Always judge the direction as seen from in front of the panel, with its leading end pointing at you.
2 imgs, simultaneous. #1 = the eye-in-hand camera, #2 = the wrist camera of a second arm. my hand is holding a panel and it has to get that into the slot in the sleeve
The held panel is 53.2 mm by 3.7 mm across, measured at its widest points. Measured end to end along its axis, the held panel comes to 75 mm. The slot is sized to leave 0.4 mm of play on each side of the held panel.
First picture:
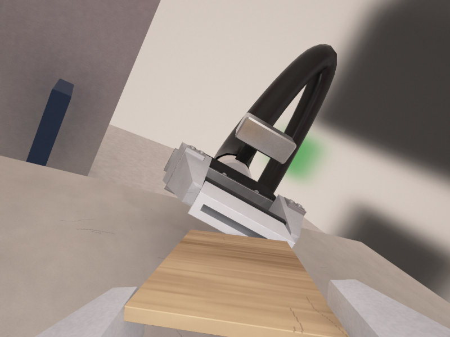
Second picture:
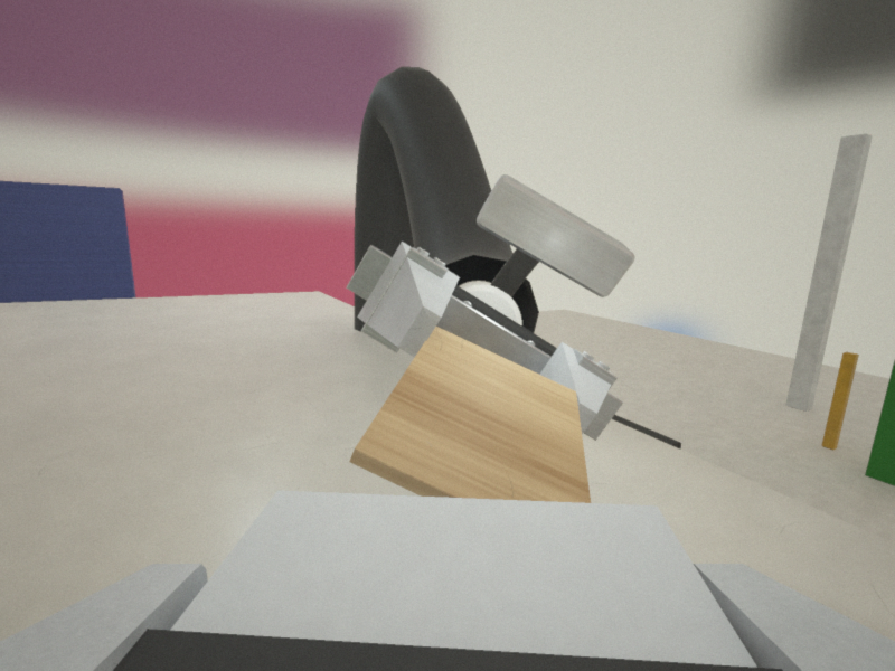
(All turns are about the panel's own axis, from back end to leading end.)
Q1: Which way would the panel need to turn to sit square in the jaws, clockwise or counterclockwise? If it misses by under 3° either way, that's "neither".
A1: clockwise
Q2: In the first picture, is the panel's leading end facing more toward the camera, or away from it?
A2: away
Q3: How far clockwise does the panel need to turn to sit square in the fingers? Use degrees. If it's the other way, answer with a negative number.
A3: 8
